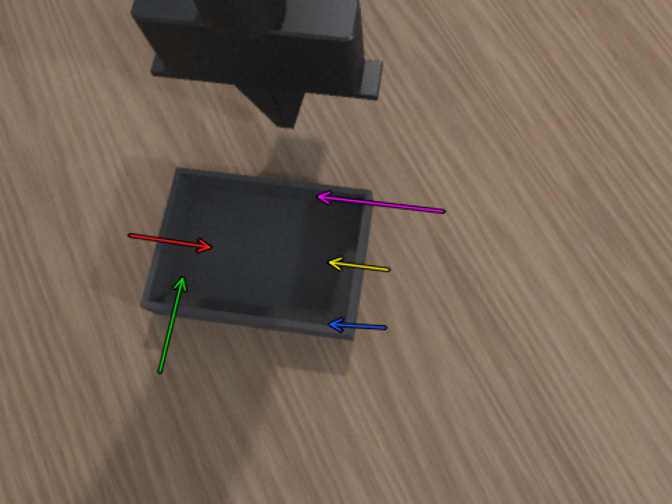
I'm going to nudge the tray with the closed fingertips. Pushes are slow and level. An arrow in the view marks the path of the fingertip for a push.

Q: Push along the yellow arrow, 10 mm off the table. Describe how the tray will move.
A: It slides along with almost no turn.
